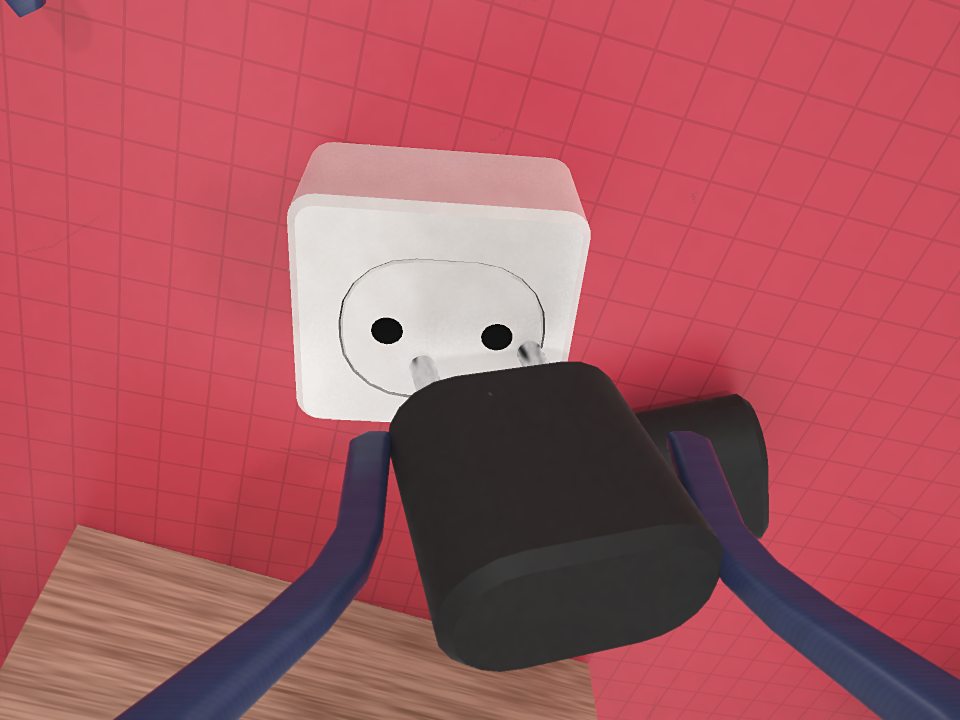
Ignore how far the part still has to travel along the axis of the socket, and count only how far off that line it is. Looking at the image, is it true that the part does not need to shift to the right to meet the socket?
Yes
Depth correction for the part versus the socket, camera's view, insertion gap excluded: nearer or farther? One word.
nearer
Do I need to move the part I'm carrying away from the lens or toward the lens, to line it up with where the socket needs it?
I need to move it toward the lens.
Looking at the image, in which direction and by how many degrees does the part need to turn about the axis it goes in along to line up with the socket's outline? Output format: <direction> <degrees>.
clockwise 3.8
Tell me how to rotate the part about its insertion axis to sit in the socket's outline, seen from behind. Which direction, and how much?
Clockwise, 3.8 degrees
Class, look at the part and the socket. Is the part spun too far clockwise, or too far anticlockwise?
anticlockwise
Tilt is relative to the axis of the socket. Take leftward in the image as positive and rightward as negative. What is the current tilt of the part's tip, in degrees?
13.1°
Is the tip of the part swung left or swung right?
It's swung left.
